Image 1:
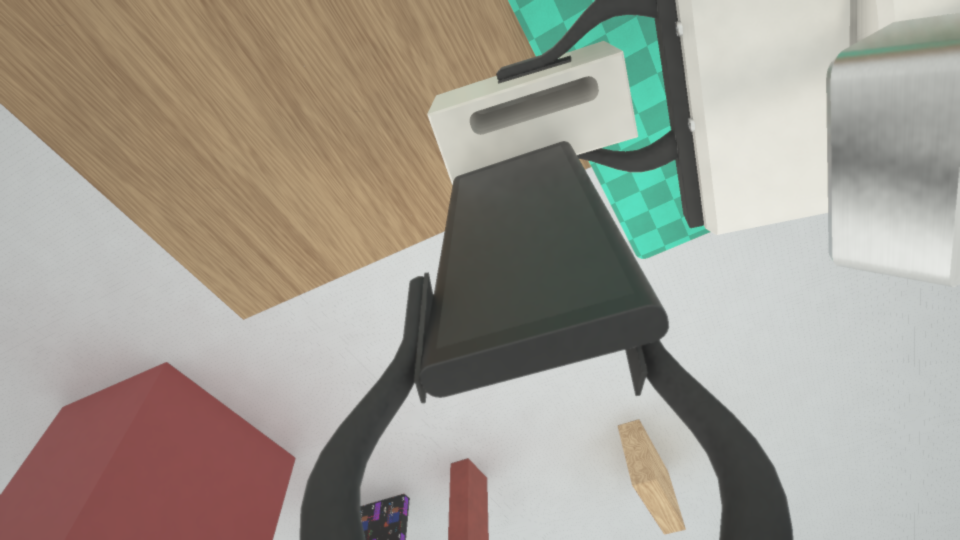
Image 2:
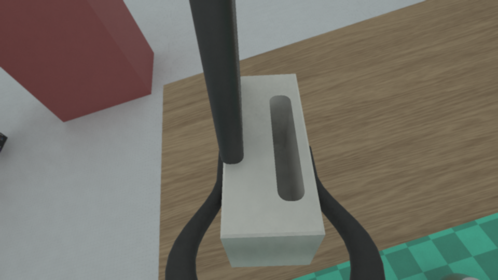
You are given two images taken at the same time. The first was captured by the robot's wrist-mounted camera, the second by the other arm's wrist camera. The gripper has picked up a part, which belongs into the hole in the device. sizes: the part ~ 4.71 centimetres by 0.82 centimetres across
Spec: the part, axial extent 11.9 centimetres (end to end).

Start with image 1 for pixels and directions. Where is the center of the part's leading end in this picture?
(512, 168)
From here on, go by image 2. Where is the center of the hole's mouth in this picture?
(284, 140)
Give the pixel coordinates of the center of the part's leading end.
(231, 113)
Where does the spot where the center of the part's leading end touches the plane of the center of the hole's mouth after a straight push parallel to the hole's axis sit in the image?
(232, 115)
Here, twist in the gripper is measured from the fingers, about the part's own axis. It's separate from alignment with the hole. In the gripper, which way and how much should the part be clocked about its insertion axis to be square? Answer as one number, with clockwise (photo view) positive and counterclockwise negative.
15°
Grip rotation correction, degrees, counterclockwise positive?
-15°
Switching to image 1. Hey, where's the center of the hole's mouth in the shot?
(533, 106)
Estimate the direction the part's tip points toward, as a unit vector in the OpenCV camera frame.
[0.01, -0.46, 0.89]
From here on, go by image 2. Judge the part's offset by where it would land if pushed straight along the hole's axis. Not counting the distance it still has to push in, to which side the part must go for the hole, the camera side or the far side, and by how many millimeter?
To the camera side, 13.3 mm.
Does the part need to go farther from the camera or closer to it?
Closer to the camera, by 13.3 mm.
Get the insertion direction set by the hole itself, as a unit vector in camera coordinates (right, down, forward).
[0.04, 0.60, 0.80]
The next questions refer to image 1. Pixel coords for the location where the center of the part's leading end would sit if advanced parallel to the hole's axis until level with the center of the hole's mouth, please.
(512, 167)
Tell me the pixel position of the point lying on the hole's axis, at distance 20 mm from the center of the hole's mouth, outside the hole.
(537, 118)
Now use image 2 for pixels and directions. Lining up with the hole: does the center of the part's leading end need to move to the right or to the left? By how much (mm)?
19.9 mm right
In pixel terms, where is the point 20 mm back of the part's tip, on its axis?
(227, 73)
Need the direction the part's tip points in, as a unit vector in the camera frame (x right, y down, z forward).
[0.03, 0.59, 0.81]
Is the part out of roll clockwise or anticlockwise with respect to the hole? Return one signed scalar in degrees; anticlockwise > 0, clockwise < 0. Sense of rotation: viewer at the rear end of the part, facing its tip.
1
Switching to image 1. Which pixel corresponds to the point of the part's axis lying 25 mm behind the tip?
(515, 189)
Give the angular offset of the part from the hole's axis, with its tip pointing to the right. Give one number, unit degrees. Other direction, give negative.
-1
